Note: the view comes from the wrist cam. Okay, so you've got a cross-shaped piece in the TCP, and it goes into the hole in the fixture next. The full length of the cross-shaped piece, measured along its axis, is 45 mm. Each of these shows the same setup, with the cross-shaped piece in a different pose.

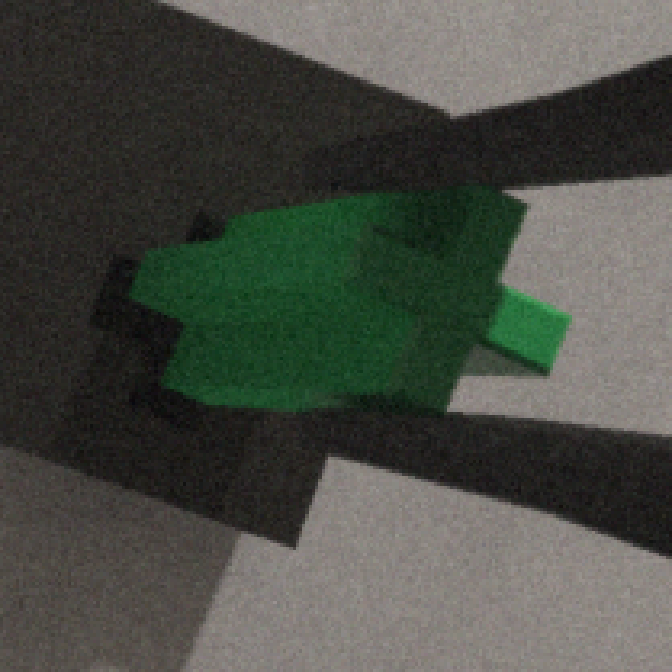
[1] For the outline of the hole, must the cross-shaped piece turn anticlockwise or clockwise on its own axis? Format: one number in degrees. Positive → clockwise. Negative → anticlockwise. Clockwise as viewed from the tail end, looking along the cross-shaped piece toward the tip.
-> -4

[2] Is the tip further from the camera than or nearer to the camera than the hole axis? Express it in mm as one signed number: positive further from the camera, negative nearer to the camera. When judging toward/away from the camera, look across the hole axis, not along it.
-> 1.8

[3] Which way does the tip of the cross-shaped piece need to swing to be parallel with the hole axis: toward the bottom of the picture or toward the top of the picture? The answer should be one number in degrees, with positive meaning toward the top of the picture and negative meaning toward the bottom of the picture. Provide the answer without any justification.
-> 3

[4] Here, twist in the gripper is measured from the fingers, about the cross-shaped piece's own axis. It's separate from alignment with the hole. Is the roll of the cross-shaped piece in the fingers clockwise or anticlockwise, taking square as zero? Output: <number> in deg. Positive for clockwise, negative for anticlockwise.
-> 23

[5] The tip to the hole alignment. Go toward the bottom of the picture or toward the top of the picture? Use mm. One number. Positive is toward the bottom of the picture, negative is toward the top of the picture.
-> 1.5

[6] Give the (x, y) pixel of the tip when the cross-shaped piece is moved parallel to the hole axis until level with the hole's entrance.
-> [213, 310]

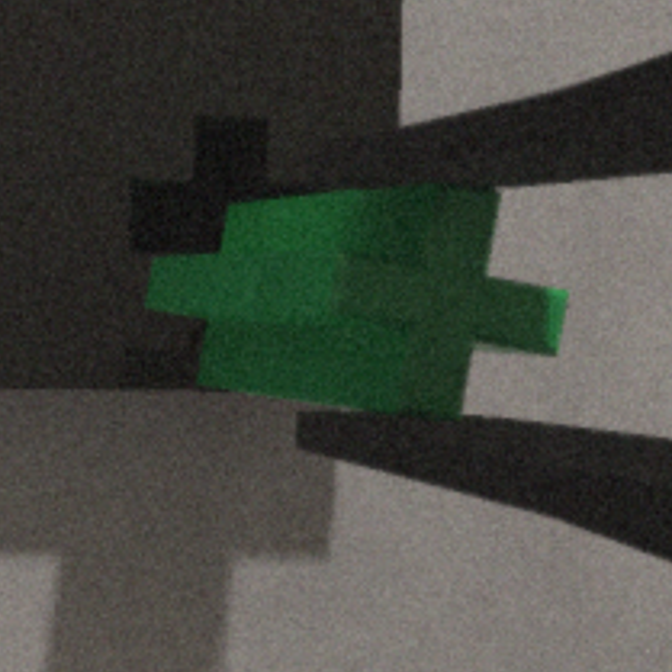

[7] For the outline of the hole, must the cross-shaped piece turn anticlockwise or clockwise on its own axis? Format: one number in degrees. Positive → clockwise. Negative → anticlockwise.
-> -9

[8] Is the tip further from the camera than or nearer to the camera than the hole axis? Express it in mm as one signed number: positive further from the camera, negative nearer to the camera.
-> -1.9

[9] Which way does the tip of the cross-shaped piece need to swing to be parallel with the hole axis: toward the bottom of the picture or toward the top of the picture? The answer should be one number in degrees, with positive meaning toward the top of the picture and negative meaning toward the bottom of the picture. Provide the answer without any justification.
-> 0

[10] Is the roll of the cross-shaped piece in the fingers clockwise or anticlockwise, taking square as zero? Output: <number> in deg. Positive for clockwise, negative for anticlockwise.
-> 9

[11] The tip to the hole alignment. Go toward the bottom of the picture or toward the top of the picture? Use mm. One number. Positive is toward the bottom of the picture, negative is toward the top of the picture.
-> -8.7

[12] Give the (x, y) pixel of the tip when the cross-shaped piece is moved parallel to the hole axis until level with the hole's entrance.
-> [215, 298]

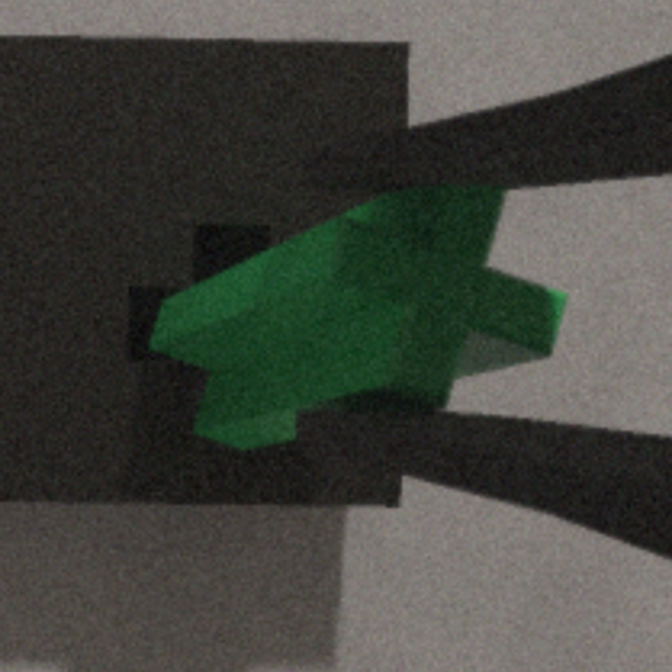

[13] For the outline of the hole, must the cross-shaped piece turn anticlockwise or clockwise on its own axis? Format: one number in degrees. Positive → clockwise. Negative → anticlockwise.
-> -19

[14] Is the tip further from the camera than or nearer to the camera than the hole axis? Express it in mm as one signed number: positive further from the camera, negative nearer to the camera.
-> 0.8

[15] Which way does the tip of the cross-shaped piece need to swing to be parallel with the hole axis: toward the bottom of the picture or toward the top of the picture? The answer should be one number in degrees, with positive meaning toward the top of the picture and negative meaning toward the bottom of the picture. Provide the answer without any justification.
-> 9

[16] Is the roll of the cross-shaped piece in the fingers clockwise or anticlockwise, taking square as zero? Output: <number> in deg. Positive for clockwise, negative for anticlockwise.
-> 19

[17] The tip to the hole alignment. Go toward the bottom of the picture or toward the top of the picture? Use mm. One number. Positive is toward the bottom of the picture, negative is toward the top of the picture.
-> -3.0

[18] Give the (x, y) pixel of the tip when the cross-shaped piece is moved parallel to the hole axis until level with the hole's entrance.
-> [235, 355]

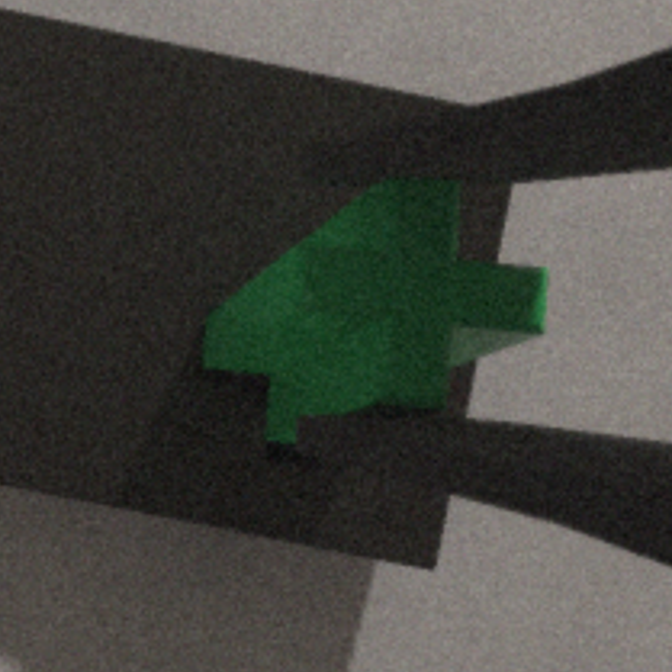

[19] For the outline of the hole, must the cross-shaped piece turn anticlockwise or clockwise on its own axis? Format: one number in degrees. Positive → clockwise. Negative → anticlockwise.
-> 5

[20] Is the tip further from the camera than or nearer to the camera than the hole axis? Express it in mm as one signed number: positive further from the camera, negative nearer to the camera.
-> -1.4

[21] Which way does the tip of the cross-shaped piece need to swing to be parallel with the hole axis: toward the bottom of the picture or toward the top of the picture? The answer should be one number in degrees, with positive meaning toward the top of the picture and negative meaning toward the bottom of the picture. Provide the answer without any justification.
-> 8

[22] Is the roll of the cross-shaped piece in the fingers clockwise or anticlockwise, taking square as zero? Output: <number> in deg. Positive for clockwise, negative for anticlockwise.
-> 5

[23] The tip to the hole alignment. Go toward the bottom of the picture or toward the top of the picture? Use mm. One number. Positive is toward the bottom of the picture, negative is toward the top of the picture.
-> 1.1

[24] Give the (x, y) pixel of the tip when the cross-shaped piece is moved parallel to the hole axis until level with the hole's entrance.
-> [289, 351]

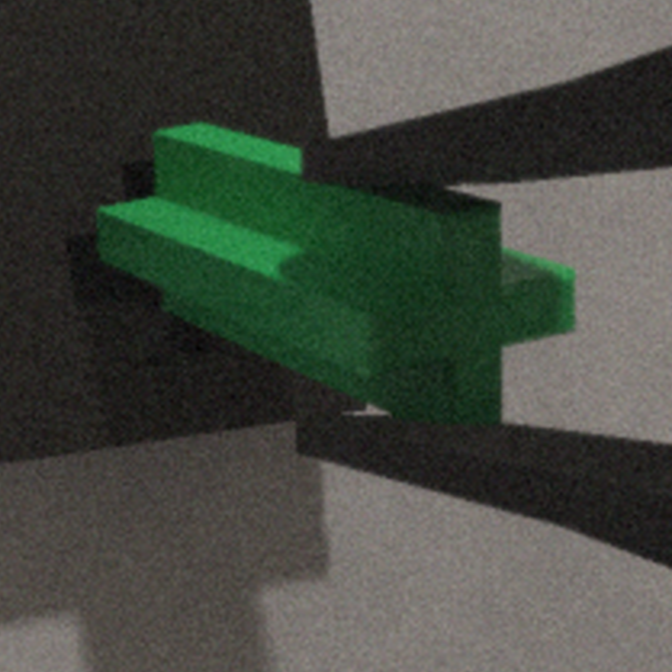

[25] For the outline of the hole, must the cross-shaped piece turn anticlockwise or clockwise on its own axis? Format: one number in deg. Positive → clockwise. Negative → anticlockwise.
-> 2

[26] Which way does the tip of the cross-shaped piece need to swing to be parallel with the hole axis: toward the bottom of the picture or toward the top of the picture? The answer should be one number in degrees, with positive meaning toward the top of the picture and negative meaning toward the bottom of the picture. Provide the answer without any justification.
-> -14

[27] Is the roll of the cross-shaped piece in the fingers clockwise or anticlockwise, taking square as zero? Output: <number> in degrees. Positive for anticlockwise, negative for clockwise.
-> 12

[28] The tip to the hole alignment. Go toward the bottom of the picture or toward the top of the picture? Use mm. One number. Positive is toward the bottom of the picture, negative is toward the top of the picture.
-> 4.4

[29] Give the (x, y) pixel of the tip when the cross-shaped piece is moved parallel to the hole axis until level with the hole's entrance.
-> [169, 217]

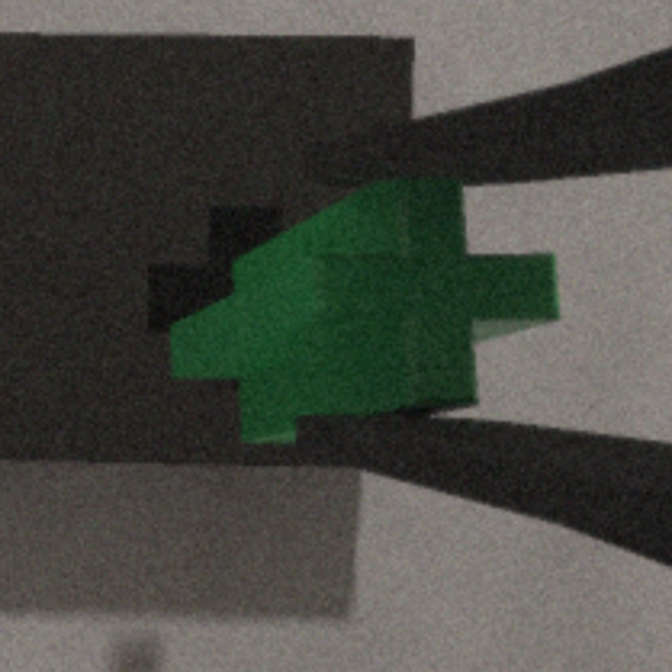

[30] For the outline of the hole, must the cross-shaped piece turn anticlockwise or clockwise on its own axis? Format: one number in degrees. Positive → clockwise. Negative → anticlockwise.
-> 1

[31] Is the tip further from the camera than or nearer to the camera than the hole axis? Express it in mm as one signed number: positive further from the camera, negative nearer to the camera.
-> -3.1

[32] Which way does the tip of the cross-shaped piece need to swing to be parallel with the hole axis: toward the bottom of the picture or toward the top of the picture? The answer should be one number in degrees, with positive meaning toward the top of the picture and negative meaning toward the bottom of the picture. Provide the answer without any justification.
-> 9

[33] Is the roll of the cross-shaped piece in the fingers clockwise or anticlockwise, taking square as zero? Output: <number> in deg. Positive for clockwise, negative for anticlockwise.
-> -1

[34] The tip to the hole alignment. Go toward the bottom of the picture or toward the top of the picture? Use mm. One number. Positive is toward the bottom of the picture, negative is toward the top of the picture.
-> -5.5

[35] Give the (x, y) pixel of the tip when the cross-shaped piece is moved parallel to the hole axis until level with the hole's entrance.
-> [213, 346]

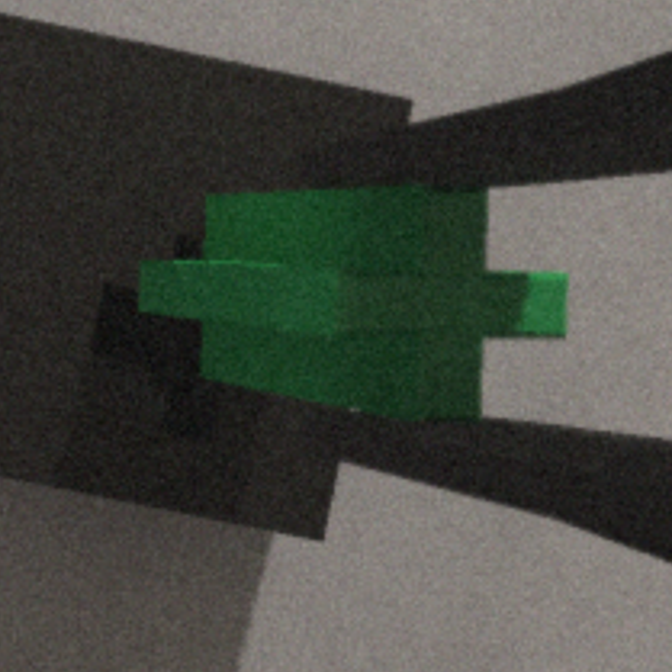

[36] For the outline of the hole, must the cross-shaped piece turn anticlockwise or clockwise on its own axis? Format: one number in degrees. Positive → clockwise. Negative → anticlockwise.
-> 11

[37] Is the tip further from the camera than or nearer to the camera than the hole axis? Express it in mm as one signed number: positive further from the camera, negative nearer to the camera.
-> 0.9

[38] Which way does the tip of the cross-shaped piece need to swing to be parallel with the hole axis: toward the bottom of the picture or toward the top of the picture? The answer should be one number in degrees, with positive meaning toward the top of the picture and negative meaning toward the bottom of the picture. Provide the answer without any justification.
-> -2

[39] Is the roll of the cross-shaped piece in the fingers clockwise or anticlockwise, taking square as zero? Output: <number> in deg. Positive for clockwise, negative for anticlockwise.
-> 0

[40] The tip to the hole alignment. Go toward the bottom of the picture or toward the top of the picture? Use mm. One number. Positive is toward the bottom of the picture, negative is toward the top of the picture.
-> 5.7

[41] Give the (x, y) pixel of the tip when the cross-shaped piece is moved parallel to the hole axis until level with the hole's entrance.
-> [204, 286]

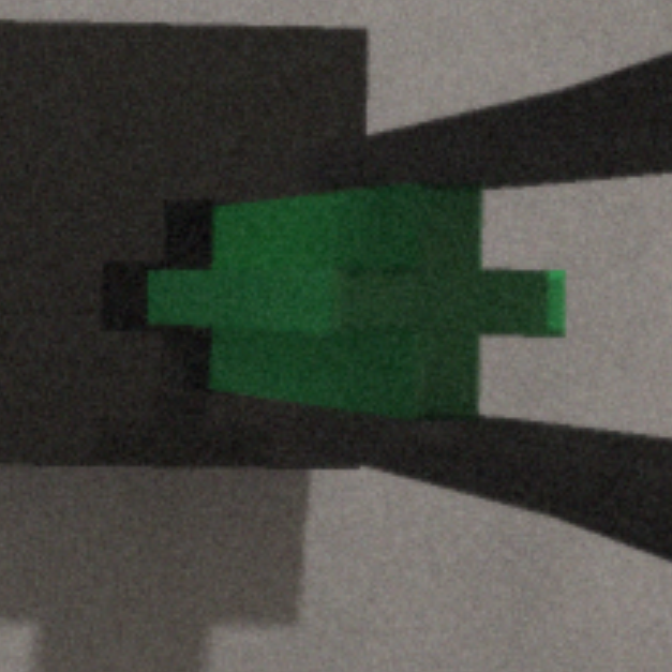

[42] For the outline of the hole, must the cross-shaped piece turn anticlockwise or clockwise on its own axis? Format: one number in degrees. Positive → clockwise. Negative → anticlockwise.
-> 0

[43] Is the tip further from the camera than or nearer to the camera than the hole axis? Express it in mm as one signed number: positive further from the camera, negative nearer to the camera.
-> 0.0

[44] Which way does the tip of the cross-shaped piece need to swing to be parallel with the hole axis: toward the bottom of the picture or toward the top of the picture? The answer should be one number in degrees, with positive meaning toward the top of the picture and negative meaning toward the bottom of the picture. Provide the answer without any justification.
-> 0

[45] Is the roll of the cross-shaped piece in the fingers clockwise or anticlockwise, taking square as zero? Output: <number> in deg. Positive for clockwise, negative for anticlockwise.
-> 0

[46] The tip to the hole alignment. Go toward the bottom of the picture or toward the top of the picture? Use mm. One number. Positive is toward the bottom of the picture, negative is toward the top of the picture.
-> 0.0

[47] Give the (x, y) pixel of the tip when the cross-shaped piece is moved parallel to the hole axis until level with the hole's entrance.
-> [198, 297]
